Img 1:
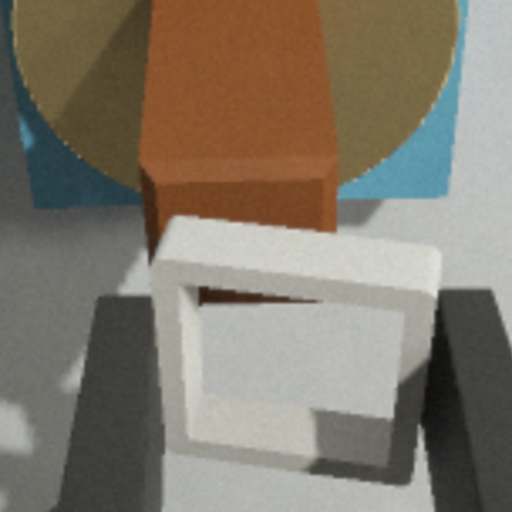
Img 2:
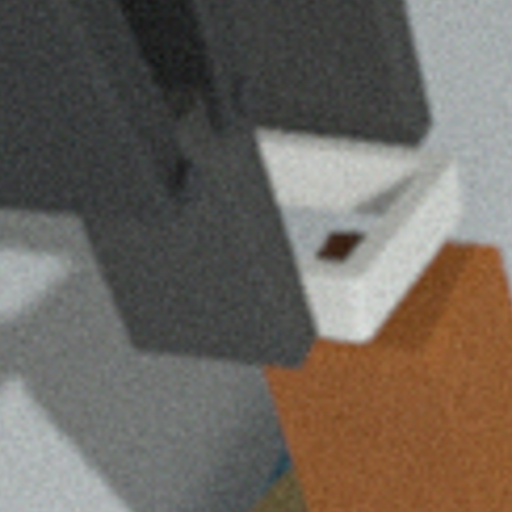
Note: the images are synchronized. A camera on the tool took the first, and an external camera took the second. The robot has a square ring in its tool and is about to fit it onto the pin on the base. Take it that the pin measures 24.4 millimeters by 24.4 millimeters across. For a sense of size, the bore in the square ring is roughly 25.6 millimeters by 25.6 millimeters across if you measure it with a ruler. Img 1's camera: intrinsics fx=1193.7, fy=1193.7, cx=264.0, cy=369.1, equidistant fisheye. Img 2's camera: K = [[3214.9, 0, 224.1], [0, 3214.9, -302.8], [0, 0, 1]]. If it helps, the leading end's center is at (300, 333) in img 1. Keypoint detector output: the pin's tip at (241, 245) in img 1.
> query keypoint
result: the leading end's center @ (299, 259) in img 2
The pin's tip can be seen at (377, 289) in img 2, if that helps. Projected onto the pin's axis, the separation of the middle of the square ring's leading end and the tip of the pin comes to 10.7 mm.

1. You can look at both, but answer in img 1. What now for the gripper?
Tilt the square ring's back end 12° right and 3° farther from the camera, pivoting on its leading end. Move the square ring 0.68 cm left and 0.57 cm closer to the camera. Then slide it straight on.
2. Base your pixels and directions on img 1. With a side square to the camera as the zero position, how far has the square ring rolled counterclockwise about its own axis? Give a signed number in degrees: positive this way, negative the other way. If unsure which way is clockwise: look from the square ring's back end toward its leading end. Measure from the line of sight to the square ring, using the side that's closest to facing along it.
9
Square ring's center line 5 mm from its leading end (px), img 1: (293, 360)
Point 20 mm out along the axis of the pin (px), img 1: (244, 358)
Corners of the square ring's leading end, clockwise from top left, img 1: (167, 213), (443, 246), (417, 440), (179, 407)
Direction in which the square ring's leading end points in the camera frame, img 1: [0.19, -0.68, 0.71]
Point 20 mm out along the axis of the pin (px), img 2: (341, 169)
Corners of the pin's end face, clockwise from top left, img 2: (333, 229), (477, 242), (423, 352), (276, 337)
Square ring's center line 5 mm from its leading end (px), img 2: (294, 224)
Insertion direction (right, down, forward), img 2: [0.25, 0.84, 0.49]
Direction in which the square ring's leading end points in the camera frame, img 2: [0.11, 0.94, 0.33]
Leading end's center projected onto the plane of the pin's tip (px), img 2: (318, 323)
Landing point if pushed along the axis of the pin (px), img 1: (296, 275)
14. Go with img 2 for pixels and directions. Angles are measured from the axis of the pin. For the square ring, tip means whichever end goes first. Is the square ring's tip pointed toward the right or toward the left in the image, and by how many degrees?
Toward the left, 9°
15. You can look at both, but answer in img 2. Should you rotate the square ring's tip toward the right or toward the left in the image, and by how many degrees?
Toward the right, 9°
